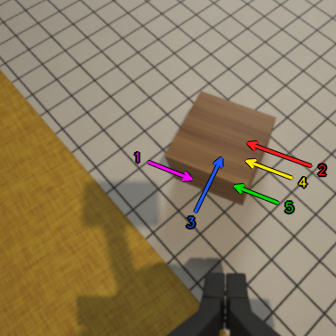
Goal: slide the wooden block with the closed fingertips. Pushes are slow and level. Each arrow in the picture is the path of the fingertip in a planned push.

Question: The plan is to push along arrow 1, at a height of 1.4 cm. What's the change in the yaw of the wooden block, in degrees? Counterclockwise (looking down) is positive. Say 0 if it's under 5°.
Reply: 28

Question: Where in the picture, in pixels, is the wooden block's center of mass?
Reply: (222, 149)

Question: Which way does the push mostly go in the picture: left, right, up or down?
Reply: right

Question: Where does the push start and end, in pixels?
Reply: From (148, 162) to (191, 178)
